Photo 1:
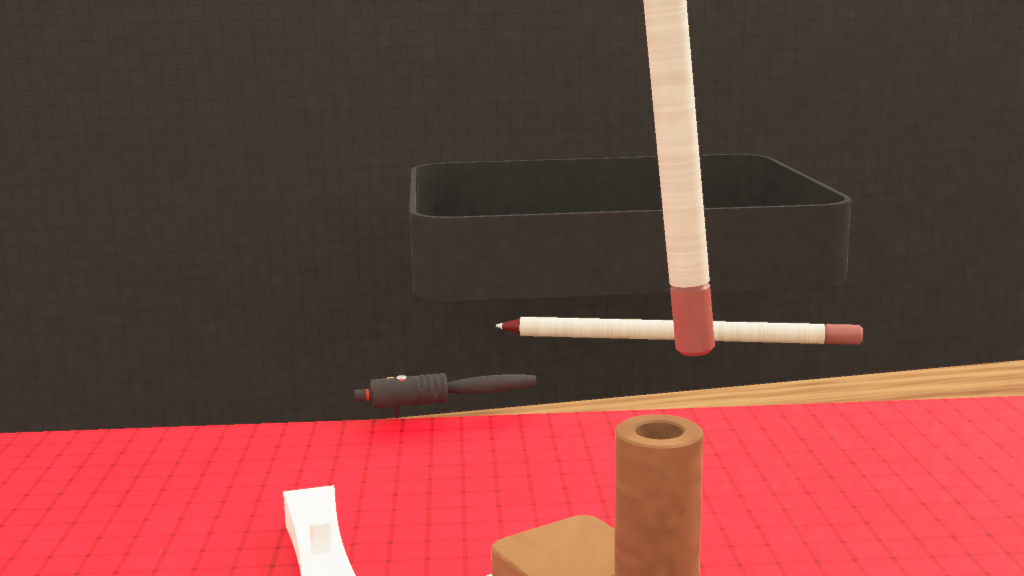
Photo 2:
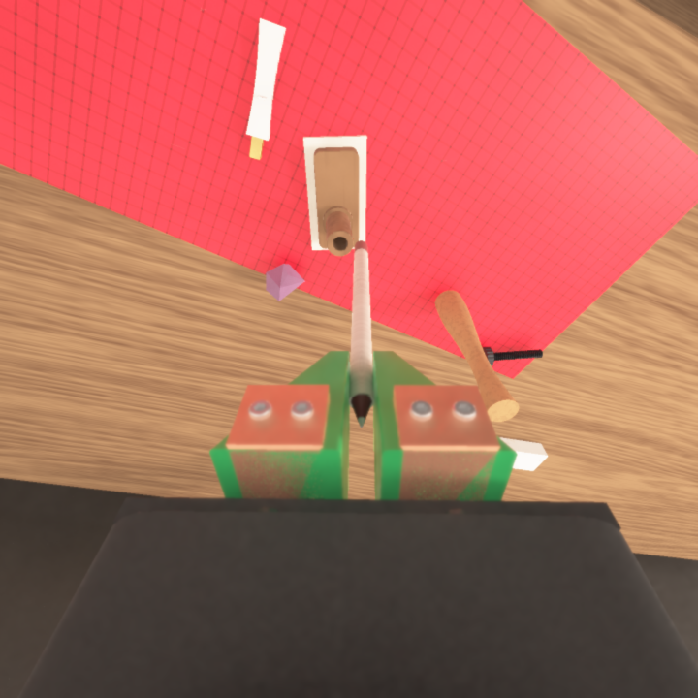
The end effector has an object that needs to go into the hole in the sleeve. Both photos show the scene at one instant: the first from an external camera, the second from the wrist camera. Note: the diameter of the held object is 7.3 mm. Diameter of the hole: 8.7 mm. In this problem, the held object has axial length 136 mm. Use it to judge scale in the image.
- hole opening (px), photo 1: [659, 429]
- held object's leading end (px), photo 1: [695, 351]
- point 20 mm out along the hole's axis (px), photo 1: [660, 324]
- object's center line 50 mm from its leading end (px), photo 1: [672, 84]
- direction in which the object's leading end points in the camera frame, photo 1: [0.12, 0.96, 0.25]
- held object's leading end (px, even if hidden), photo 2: [361, 246]
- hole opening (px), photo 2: [340, 243]
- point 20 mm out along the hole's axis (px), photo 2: [341, 258]
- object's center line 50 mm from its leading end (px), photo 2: [361, 285]
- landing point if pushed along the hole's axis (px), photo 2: [359, 237]
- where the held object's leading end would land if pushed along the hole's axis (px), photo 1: [694, 411]
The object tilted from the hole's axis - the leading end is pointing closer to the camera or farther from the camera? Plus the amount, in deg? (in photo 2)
farther, 4 degrees
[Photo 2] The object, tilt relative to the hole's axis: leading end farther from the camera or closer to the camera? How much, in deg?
farther, 4 degrees
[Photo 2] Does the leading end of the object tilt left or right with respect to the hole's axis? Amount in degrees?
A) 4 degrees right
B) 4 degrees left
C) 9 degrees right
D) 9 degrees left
A
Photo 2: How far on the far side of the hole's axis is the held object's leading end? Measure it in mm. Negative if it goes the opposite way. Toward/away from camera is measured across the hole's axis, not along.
-1.8
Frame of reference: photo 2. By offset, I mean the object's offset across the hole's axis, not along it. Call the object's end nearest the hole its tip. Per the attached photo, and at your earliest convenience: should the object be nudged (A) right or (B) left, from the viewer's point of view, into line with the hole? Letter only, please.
B
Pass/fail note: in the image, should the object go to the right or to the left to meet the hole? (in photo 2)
To the left
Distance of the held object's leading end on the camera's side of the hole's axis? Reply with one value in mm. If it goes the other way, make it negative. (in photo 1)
-9.8
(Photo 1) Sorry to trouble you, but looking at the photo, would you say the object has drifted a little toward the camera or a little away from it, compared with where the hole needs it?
away
